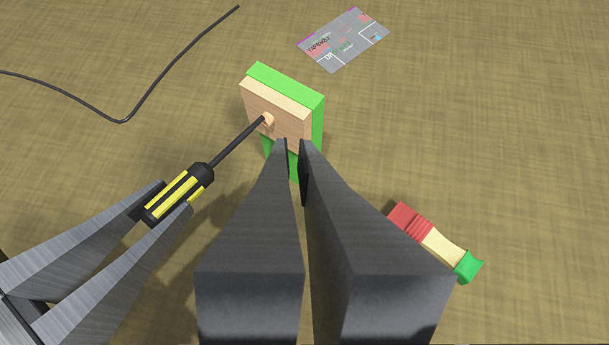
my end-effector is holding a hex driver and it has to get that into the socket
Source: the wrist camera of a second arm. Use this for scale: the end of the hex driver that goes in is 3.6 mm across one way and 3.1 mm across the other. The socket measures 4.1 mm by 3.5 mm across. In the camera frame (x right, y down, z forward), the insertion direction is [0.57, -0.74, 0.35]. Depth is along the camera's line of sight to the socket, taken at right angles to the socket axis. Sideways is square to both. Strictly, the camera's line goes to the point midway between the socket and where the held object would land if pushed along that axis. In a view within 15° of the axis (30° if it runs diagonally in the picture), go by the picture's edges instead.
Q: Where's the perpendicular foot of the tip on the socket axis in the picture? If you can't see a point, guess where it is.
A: (263, 123)
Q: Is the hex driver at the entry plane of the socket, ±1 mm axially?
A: Yes
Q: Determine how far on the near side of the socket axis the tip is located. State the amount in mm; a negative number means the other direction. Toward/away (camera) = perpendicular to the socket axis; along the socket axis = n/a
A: 7
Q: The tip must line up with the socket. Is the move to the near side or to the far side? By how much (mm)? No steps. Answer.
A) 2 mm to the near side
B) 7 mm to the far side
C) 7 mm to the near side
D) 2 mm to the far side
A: B
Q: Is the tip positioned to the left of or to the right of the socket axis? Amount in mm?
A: Left, 2 mm
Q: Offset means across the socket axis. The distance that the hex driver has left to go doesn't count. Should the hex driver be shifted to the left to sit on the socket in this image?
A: No
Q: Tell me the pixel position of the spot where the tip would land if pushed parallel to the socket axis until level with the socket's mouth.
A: (263, 116)
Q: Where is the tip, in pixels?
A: (263, 117)
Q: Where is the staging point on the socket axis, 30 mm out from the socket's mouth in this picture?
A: (230, 161)
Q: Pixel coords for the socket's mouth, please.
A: (263, 123)
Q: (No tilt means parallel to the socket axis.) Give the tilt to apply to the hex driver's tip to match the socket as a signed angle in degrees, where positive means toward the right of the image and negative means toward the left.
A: -5.4°
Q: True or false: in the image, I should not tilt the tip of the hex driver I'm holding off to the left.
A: False
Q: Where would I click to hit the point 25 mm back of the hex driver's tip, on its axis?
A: (231, 146)
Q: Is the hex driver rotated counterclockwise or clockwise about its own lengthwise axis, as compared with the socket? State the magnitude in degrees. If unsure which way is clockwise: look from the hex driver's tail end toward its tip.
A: Can't tell exactly from this view: somewhere between 51.0° clockwise and 20.0° counterclockwise. A closer look or another angle would help.
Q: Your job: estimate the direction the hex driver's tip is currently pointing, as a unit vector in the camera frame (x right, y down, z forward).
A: [0.63, -0.68, 0.38]
